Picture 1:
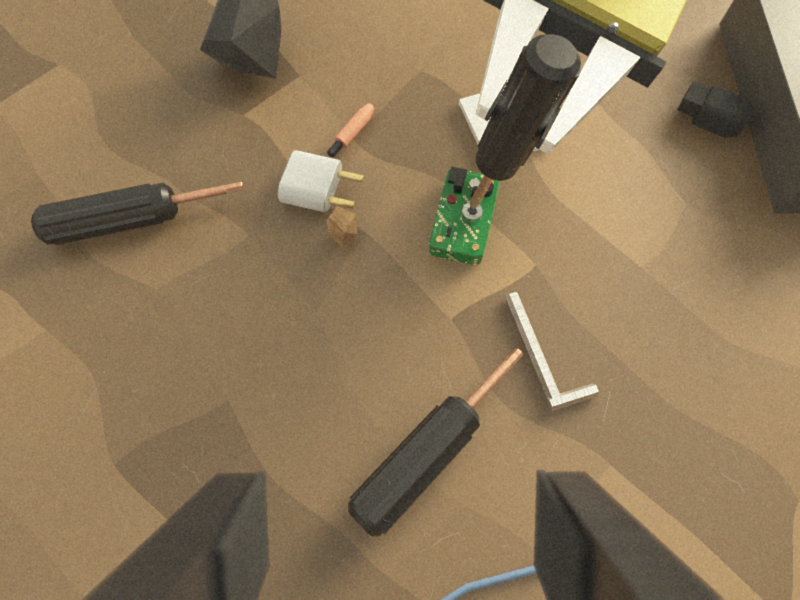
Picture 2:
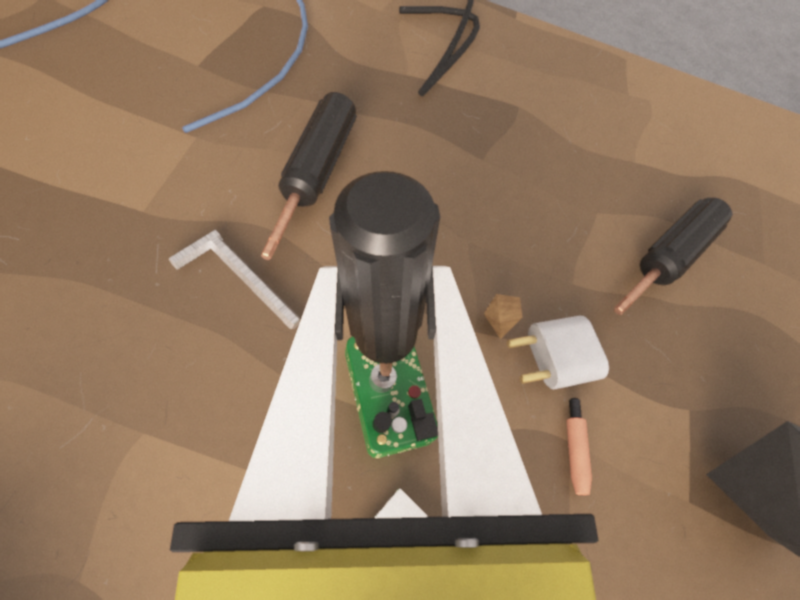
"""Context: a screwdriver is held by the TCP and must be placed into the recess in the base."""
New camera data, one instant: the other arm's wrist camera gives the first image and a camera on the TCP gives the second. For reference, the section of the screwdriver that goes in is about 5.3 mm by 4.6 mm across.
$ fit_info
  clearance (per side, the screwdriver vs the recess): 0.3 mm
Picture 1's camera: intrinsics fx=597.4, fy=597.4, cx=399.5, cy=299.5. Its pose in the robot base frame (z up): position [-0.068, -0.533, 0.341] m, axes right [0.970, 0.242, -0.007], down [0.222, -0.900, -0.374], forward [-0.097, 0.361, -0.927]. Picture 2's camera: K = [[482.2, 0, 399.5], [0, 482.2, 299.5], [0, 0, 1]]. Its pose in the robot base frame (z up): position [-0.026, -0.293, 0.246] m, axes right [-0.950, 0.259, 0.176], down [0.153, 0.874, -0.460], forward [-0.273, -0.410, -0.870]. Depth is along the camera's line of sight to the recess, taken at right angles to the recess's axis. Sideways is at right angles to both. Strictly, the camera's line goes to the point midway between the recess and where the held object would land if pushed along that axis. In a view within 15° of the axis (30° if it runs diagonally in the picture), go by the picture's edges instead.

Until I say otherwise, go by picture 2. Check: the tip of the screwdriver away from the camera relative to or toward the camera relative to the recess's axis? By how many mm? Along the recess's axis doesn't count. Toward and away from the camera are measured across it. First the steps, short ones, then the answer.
Picture 2: tip at (385, 371), recess at (383, 375)
Picture 1: tip at (473, 205), recess at (472, 210)
Let g be the gap along the axis, d the offset away from picture 2's camera, and s the offset to the right in picture 2
s ≈ 0.0 mm
In picture 2 it looks 2.1 mm out along the axis: 0.35 g + 0.94 d = 2.1
In picture 1 it looks 3.2 mm out along the axis: 0.52 g - 0.67 d + 0.54 s = 3.2
Solving: g = 6.1 mm, d = 0.0 mm
Answer: 0.0 mm
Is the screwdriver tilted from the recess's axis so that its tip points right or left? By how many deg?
7 degrees right
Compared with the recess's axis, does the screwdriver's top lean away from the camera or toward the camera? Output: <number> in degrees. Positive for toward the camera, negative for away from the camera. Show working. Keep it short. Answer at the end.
Tip at (385, 371)
50 mm back along its center line: (385, 327)
If it were straight, that would be at (407, 322)
The difference has a component of 12.9 px toward the camera
At about 2.63 px/mm, that's 12.9 / 2.63 = 4.9 mm
Its top leans asin(4.9 / 50) = 6° that way, so its tip points away from the camera
Answer: 6
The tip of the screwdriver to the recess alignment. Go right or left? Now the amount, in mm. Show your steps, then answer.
Tip at (385, 371), recess at (383, 375)
Gap along the axis ≈ 6.0 mm
Pushed straight in, it lands at (383, 375)
Its miss has a component of 0.1 px right
Scale that way ≈ 2.26 px/mm
Offset = 0.1 / 2.26 = 0.0 mm
Answer: 0.0 mm
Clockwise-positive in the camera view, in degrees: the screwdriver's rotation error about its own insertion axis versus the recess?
14°
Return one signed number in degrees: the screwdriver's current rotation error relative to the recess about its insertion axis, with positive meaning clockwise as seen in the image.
14
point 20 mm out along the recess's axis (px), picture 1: (476, 191)
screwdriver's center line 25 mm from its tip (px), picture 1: (486, 181)
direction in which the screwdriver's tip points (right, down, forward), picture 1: [-0.15, 0.34, 0.93]
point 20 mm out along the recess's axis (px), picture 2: (391, 359)
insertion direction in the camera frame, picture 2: [-0.18, 0.46, 0.87]
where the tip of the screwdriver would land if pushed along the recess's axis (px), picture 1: (472, 210)
